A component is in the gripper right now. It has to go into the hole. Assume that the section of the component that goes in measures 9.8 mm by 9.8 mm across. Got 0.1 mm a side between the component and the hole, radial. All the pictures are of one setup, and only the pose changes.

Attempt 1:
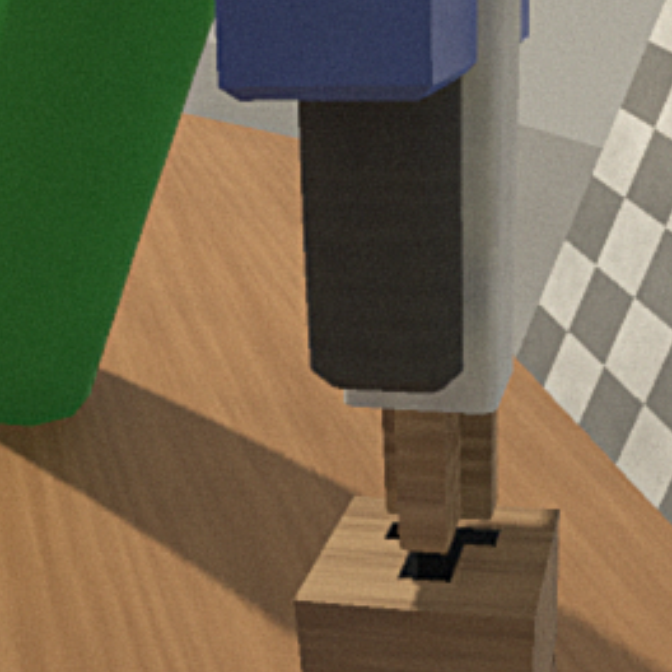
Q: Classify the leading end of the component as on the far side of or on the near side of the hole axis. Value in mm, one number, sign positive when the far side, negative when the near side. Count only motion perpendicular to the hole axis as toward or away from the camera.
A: 0.0
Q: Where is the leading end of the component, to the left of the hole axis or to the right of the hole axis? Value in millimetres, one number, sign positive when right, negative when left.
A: 0.0
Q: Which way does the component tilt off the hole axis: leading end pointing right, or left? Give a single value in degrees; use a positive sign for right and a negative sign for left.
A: 0
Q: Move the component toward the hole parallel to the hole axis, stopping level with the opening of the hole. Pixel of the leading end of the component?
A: (435, 552)
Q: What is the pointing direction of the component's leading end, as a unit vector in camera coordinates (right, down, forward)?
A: [-0.01, 0.92, 0.39]

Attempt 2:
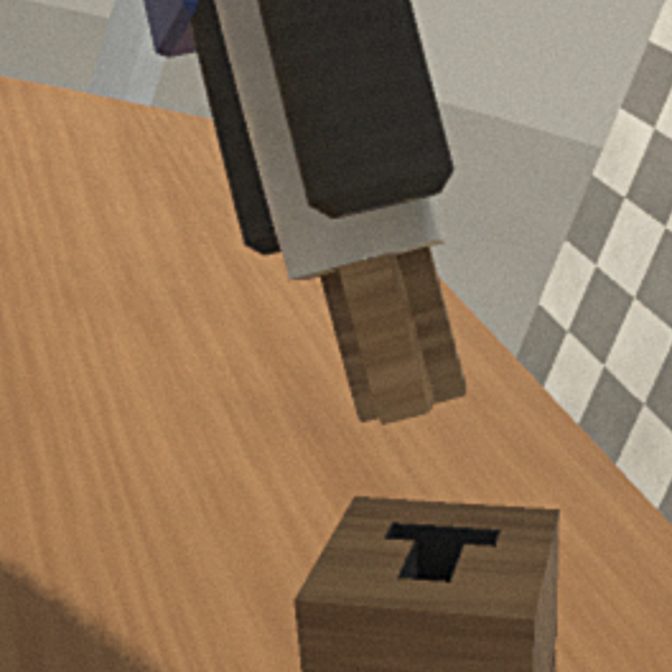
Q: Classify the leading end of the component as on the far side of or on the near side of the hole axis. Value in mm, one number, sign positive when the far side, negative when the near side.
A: +0.5
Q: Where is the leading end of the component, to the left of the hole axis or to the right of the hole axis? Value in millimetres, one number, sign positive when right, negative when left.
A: -1.8
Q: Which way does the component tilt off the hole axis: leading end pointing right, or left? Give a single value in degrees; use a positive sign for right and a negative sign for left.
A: +13
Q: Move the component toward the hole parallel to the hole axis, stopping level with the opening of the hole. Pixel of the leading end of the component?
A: (415, 550)
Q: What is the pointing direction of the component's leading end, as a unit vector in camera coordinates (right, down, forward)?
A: [0.25, 0.96, 0.13]

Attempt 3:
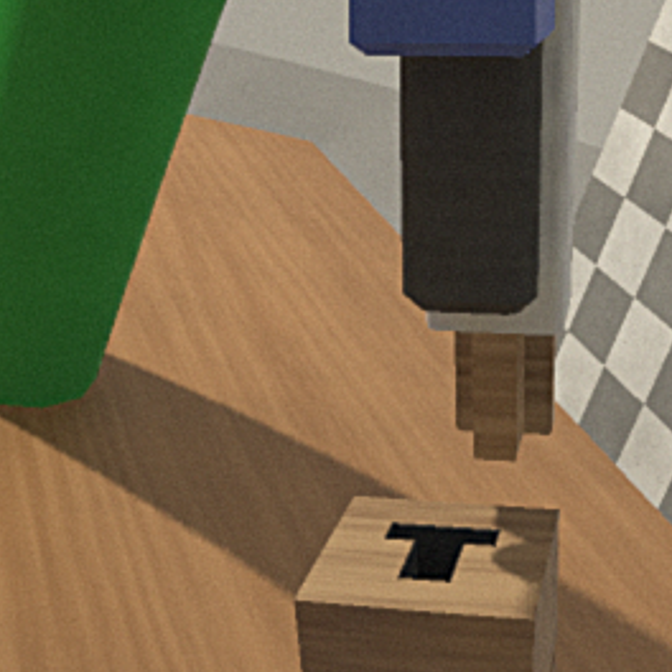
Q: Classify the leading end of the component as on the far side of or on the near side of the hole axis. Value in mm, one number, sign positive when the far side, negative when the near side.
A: +15.2
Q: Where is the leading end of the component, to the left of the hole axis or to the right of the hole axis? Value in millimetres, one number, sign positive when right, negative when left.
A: +6.4
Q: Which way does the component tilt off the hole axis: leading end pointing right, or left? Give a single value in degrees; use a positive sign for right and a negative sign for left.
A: 0
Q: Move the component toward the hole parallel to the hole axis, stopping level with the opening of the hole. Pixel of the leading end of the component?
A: (501, 479)
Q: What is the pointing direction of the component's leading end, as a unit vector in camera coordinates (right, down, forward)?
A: [-0.01, 0.91, 0.41]

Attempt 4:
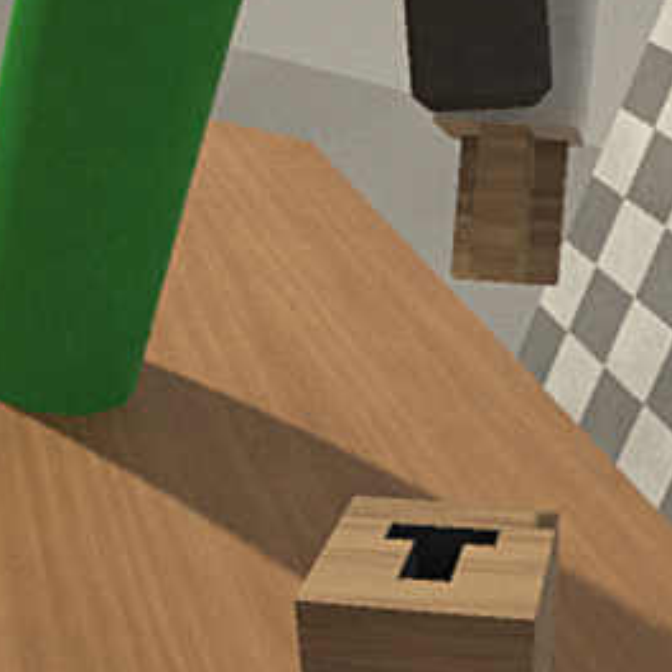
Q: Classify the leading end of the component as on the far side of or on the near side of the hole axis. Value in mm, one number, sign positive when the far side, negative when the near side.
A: +9.1
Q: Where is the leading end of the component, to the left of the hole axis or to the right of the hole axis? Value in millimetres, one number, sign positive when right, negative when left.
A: +6.0
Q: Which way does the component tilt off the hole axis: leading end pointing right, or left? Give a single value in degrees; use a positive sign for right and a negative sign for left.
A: -5
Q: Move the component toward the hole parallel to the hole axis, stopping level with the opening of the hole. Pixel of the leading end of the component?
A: (499, 506)
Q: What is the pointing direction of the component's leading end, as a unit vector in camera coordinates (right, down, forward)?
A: [-0.08, 0.99, 0.09]
